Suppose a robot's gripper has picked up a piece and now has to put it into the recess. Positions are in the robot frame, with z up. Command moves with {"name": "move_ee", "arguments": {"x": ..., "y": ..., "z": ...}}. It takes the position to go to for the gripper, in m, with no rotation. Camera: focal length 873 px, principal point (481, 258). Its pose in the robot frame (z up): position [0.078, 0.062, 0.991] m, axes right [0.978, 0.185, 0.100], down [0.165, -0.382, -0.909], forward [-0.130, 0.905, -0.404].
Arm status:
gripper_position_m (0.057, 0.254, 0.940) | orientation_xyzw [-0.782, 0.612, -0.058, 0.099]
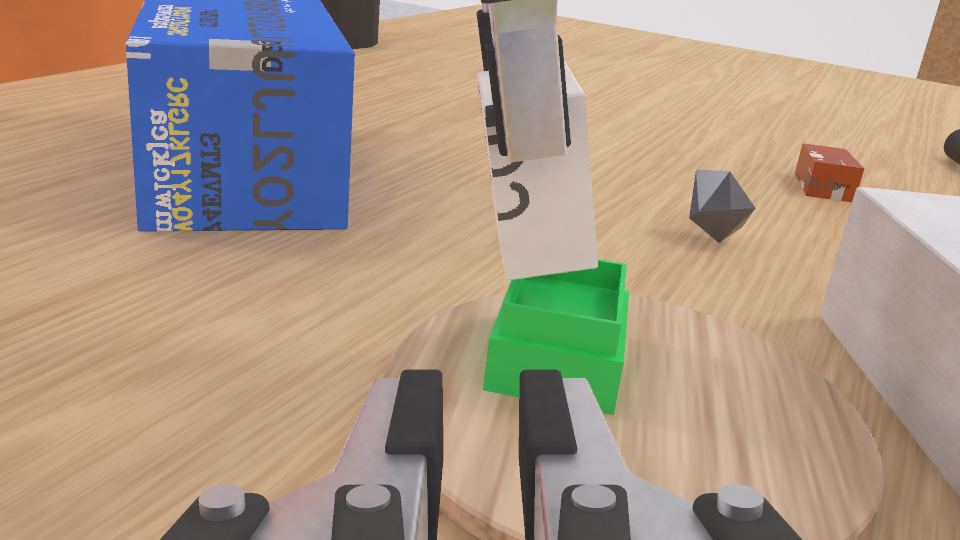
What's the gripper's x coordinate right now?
0.057
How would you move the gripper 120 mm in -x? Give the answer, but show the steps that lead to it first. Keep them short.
Now at (0.057, 0.254, 0.940)
Move by (-0.120, 0.000, 0.000)
x: 0.057 - 0.120 = -0.063
y: 0.254 + 0.000 = 0.254
z: 0.940 + 0.000 = 0.940
Final answer: {"name": "move_ee", "arguments": {"x": -0.063, "y": 0.254, "z": 0.940}}
